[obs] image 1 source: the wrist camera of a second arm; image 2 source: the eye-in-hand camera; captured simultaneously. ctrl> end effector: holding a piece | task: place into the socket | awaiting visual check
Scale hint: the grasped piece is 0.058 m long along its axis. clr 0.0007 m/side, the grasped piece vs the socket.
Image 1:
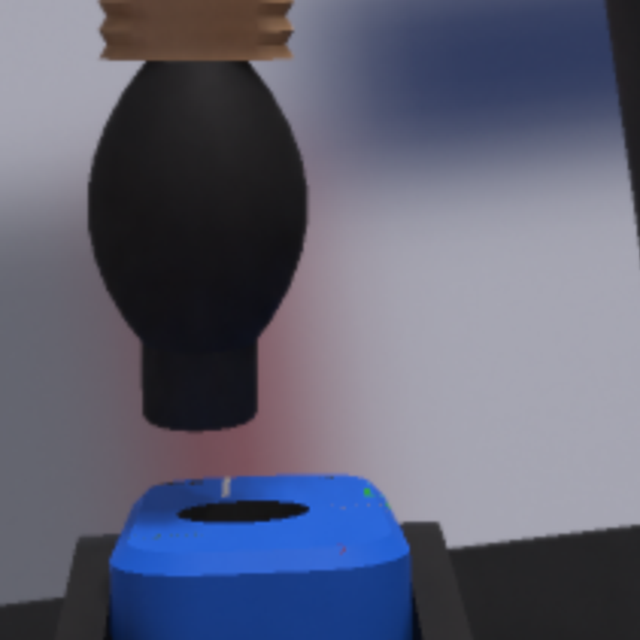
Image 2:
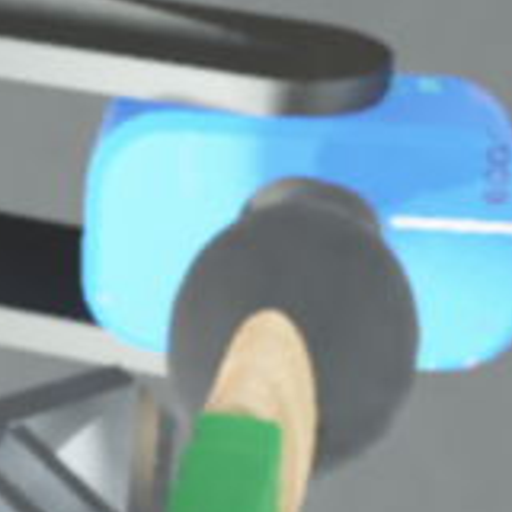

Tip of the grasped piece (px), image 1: [200, 415]
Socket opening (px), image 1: [243, 511]
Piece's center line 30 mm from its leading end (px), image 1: [196, 63]
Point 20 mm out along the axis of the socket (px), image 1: [236, 271]
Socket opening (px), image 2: [296, 233]
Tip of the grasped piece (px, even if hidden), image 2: [326, 233]
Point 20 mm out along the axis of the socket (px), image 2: [301, 339]
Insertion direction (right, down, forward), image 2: [0.01, -0.20, 0.98]
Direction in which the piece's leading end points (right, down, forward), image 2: [0.18, -0.21, 0.96]
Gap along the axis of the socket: 8 mm
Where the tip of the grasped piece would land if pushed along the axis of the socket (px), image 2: [323, 198]
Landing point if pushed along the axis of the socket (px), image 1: [202, 508]
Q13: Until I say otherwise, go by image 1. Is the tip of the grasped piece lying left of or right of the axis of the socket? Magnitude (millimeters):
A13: Left, 3 mm
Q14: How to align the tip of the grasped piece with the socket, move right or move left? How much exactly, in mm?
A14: Right, 3 mm
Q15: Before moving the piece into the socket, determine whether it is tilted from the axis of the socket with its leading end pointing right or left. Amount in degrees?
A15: Left, 1.0°
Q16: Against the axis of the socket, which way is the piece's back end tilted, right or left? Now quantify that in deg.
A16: Right, 1.0°
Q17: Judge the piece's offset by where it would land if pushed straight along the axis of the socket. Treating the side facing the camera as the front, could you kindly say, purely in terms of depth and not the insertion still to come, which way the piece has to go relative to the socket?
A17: Toward the front
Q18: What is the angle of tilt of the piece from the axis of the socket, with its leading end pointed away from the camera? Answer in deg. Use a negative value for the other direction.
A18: 9.8
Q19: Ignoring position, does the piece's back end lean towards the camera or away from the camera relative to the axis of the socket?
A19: Towards
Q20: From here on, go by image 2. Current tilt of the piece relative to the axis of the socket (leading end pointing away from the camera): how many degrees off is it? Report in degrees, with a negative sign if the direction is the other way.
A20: 0.0
